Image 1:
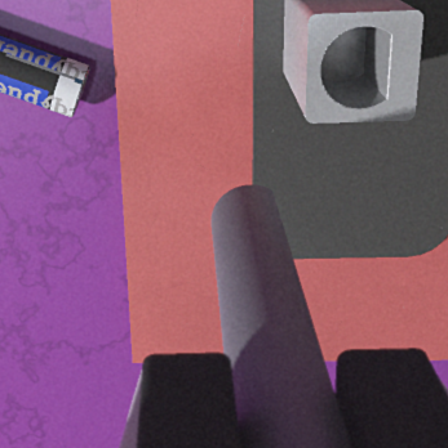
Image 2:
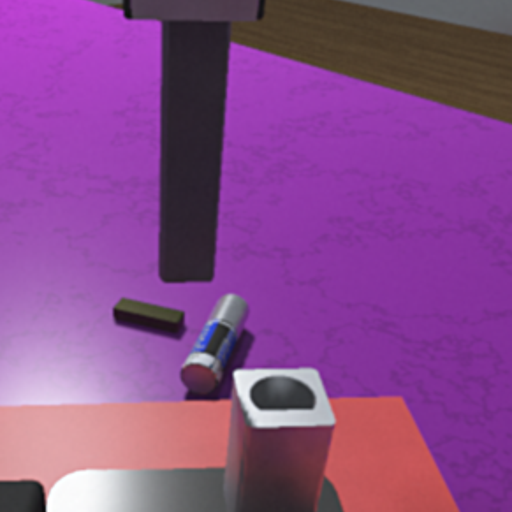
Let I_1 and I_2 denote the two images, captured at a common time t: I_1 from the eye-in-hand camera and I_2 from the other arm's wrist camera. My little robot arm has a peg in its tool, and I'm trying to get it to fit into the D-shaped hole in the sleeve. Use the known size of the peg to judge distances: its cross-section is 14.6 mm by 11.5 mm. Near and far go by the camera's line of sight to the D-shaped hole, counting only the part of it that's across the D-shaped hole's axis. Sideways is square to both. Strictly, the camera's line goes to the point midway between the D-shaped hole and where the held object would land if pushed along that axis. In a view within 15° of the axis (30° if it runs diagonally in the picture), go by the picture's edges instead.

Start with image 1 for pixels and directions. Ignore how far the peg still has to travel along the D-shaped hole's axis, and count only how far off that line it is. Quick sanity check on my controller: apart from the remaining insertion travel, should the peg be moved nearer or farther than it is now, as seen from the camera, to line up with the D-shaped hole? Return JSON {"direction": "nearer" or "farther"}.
{"direction": "nearer"}

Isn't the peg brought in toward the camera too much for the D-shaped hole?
No

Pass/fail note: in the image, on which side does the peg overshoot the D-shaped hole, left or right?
Left

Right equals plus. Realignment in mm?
31.3 mm
